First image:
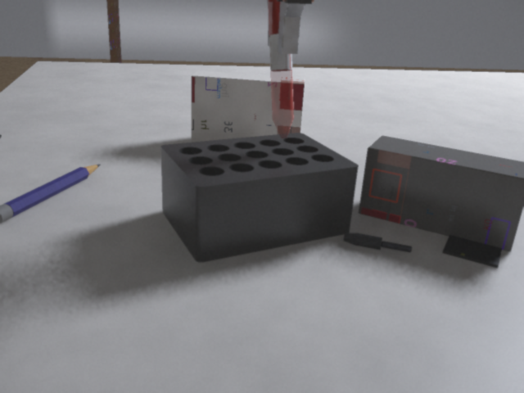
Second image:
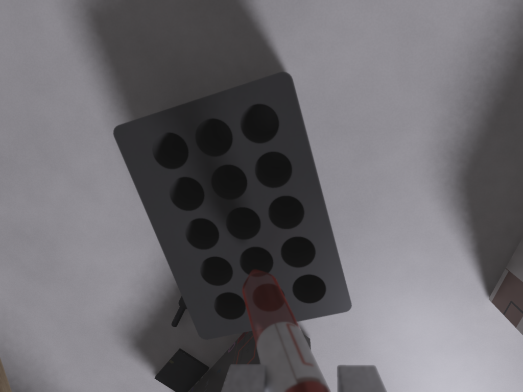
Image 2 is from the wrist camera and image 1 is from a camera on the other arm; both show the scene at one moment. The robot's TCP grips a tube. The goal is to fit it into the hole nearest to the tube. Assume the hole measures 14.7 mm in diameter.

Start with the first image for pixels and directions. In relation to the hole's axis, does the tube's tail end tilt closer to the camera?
no
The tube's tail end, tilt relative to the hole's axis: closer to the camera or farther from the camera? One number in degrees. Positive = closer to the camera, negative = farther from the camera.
-15
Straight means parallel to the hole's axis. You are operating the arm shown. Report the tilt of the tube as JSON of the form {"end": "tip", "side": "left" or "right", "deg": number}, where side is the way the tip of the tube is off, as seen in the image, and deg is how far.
{"end": "tip", "side": "right", "deg": 6}
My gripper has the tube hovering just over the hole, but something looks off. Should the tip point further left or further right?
Further left.
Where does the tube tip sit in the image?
(283, 138)
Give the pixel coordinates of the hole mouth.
(282, 151)
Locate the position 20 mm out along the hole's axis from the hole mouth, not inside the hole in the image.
(284, 121)
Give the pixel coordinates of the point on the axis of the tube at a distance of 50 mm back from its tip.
(280, 57)
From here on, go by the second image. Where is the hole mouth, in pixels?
(256, 262)
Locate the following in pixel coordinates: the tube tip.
(254, 273)
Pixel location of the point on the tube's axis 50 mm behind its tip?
(288, 363)
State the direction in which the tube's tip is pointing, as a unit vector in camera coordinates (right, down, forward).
[-0.19, -0.25, 0.95]
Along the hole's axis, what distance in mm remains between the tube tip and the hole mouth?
9 mm
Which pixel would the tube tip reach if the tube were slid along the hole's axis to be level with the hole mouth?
(256, 262)
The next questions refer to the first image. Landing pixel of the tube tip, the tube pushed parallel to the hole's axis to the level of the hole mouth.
(282, 151)
